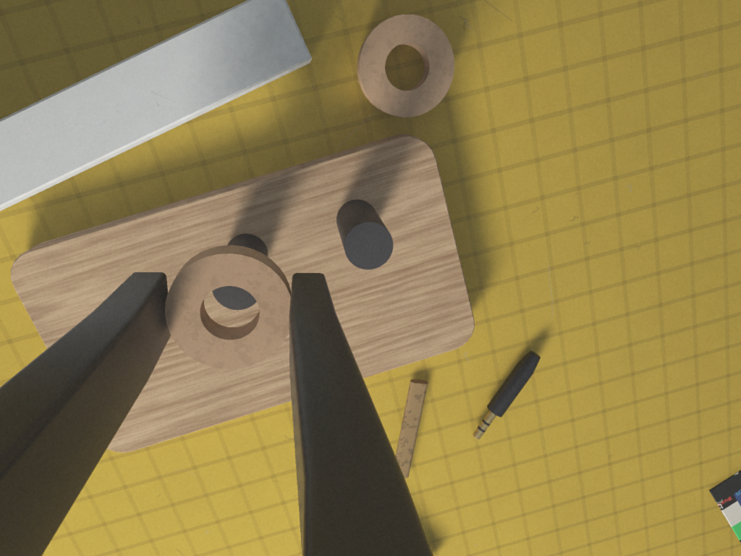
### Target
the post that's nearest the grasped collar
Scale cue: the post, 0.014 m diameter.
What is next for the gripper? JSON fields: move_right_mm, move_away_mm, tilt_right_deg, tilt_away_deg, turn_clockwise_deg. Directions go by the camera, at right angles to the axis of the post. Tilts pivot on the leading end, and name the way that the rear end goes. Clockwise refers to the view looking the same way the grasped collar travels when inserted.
{"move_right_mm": 0.0, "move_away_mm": -0.1, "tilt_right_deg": -2, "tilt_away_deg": 0, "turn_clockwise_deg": 0}
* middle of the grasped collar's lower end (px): [232, 301]
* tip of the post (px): [237, 286]
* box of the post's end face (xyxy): [211, 263, 262, 310]
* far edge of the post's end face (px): [230, 309]
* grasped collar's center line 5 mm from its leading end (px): [231, 309]
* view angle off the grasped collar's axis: 21°
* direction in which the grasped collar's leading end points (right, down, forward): [-0.15, -0.32, 0.94]
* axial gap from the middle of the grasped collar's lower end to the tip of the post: 12 mm
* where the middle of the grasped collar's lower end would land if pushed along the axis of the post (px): [236, 287]
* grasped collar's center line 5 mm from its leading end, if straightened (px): [230, 309]
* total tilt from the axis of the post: 2°
